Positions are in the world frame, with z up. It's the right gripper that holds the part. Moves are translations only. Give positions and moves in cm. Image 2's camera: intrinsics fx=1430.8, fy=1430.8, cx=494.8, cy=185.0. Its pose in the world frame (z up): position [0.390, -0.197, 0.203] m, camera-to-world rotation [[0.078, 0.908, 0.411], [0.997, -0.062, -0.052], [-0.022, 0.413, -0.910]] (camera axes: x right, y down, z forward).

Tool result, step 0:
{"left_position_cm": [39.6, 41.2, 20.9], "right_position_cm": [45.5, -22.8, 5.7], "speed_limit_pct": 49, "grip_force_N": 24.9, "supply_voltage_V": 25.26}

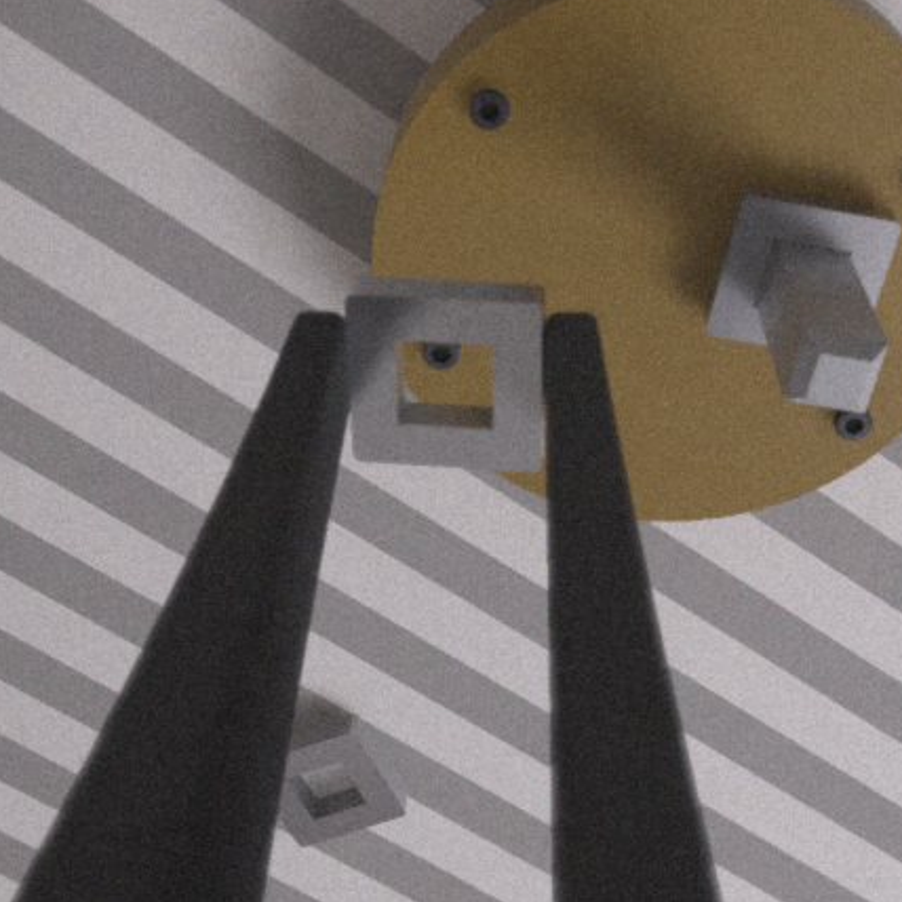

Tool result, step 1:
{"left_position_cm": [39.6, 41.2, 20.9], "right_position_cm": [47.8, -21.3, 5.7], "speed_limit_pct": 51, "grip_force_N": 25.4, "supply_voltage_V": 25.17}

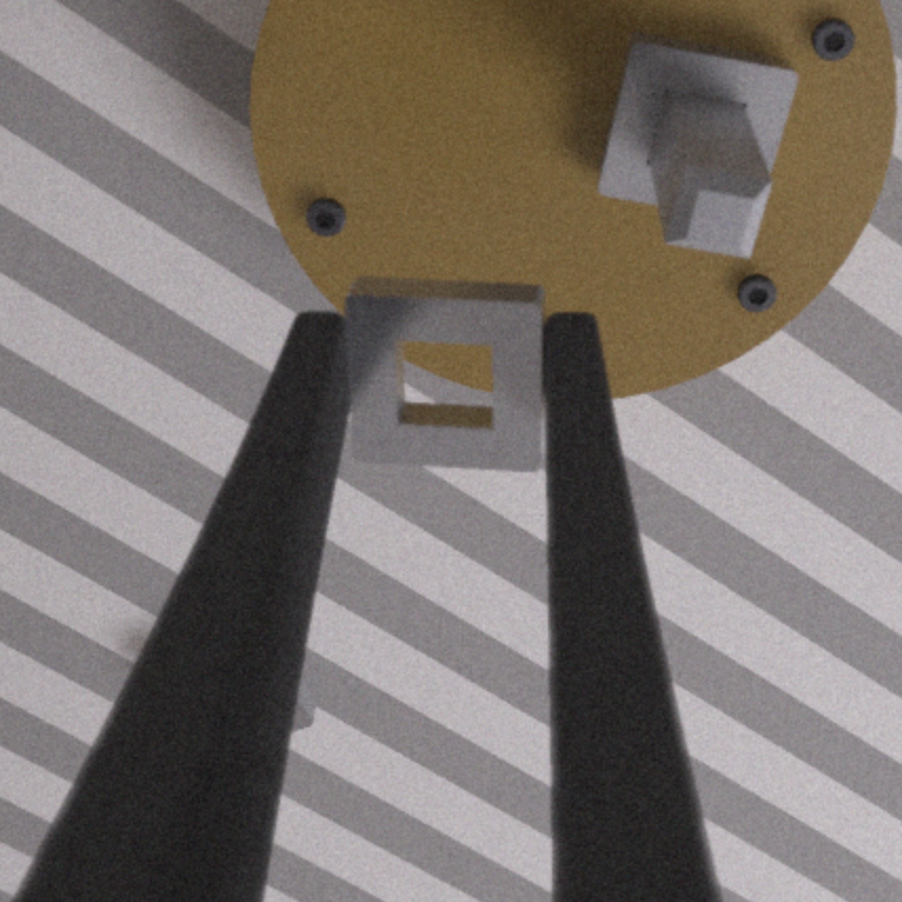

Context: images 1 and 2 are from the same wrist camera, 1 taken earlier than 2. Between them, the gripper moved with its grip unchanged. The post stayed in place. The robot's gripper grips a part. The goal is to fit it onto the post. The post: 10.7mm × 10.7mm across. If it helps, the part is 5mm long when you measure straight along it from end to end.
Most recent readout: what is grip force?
25.4 N

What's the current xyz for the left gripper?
[39.6, 41.2, 20.9]

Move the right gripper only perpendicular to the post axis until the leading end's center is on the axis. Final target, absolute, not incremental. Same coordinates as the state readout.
[46.4, -18.0, 5.7]

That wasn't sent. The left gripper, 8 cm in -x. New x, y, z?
[31.6, 41.2, 20.9]
